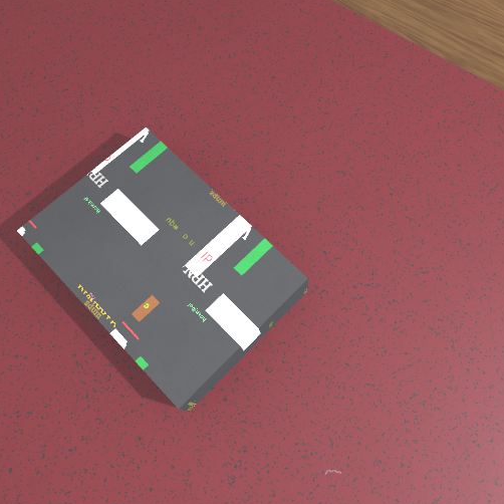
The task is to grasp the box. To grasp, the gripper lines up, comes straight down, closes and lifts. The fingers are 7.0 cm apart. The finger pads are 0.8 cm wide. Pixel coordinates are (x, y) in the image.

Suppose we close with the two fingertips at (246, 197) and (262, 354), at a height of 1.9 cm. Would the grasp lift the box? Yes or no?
No
